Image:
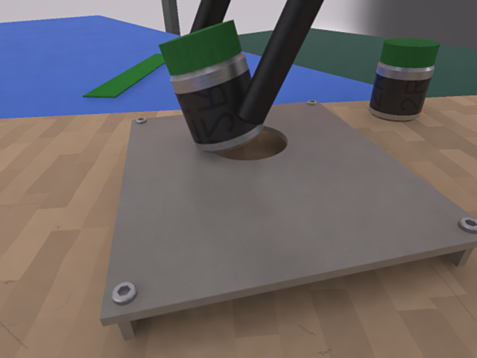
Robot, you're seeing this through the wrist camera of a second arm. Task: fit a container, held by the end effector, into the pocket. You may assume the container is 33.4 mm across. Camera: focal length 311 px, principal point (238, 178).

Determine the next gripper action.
Tilt the container's back end 15 degrees to the right and 4 degrees toward the viewer, pivoting on its leading end. Shift the container 8 mm to the right and 5 mm away from the viewer. Then push it straight in.
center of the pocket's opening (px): (247, 140)
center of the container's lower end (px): (230, 137)
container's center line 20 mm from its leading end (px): (217, 97)
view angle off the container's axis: 70 degrees
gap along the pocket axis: 4 mm
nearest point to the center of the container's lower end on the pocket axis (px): (246, 132)
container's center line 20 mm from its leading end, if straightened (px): (228, 96)
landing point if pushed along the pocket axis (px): (231, 145)
